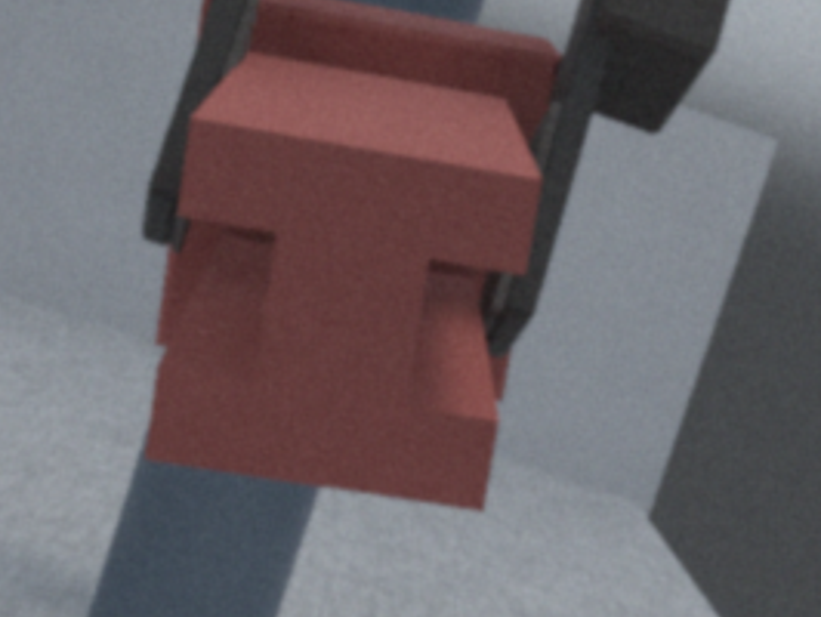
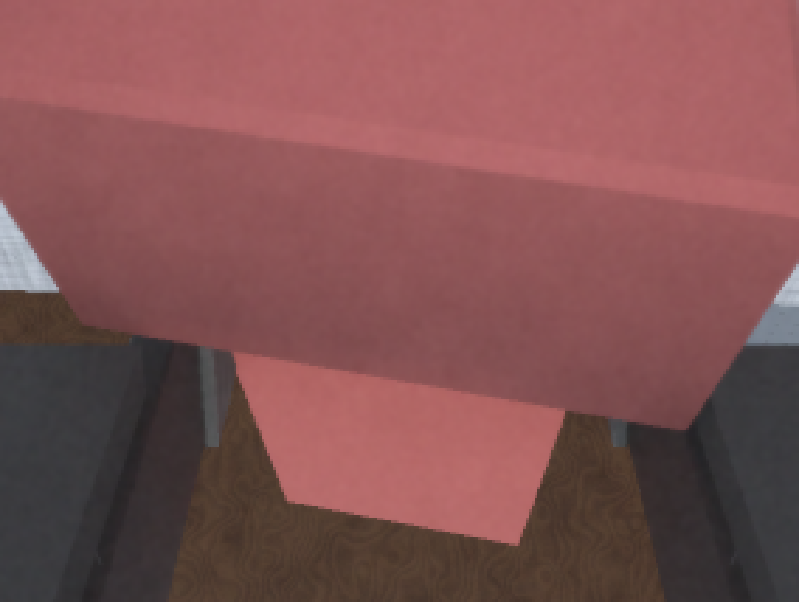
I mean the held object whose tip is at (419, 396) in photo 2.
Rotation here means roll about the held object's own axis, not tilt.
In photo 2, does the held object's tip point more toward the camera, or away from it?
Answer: away
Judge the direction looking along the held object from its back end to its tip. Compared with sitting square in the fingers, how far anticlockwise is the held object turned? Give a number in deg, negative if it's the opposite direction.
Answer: -9.2
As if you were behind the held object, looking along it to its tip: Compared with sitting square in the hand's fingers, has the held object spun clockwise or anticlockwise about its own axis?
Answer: clockwise
